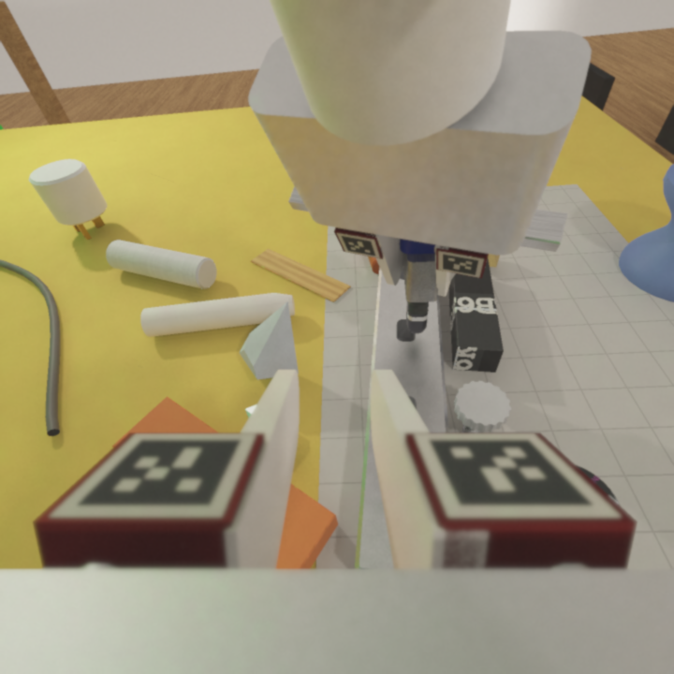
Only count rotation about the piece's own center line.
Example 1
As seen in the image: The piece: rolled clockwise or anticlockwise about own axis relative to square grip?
anticlockwise
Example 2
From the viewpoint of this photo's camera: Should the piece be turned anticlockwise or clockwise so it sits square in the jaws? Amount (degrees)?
clockwise, 19.1°
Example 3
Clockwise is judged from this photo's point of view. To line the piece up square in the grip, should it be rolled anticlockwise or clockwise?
clockwise
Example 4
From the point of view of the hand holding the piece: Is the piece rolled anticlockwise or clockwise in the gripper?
anticlockwise
